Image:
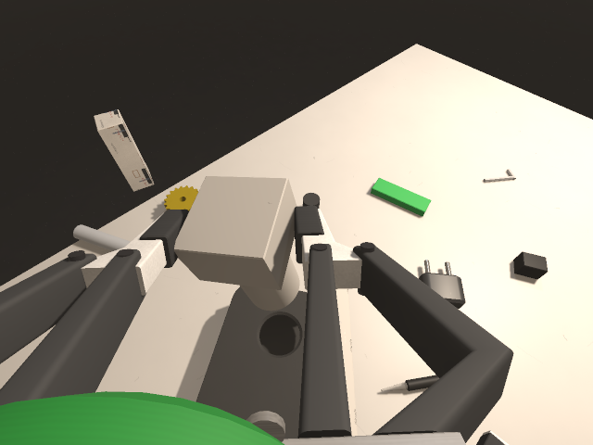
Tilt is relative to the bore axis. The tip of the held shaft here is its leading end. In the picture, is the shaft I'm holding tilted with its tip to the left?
No

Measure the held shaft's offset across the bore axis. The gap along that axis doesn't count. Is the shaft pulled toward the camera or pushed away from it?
pushed

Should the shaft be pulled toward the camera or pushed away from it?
pulled
